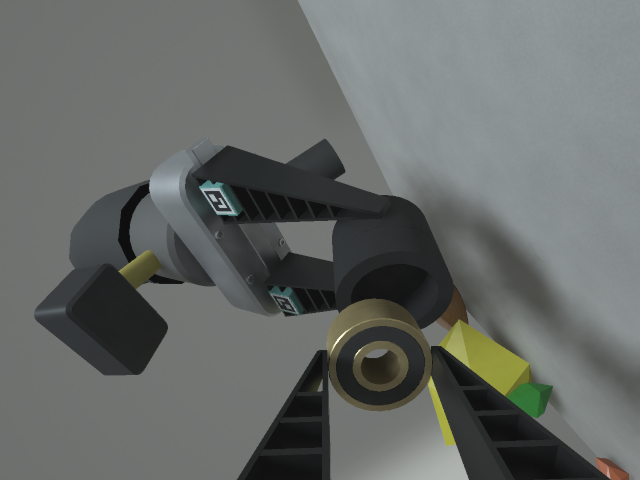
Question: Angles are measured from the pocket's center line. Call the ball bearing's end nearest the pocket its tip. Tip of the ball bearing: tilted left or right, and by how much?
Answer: Left by 5°

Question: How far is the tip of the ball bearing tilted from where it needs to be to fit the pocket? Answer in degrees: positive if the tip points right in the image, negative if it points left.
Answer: -5°

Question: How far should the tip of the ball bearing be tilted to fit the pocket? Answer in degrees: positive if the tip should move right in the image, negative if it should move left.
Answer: +5°

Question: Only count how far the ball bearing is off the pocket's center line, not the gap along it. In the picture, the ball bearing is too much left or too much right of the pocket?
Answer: Too much left

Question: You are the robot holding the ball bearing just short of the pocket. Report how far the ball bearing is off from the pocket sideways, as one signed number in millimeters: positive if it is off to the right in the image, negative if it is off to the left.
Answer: -10.3 mm

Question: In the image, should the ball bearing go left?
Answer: No

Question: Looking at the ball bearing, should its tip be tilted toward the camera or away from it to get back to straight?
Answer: toward

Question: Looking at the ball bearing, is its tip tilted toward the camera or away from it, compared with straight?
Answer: away
